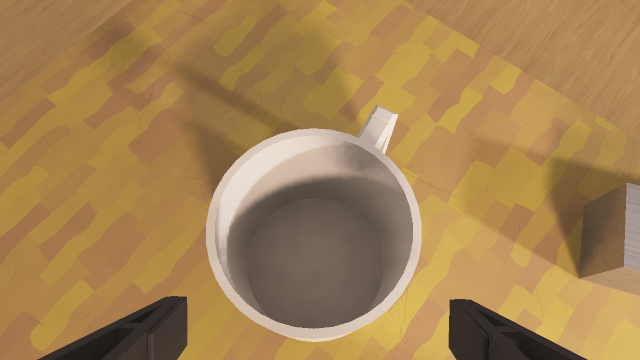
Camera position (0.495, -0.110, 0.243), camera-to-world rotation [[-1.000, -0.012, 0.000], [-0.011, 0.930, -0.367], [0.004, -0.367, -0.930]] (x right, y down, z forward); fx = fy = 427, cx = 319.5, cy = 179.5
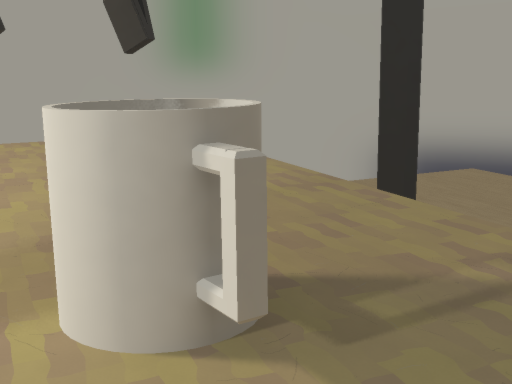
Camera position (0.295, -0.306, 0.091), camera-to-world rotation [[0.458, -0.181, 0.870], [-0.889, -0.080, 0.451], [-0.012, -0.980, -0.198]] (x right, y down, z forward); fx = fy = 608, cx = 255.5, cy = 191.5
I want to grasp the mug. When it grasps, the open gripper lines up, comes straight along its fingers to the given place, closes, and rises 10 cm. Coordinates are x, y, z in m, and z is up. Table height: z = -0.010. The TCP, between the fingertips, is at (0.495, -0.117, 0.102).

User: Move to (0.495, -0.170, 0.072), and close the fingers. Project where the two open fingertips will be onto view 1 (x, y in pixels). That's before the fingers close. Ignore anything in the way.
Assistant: (223, 194) and (416, 196)

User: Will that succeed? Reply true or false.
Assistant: false
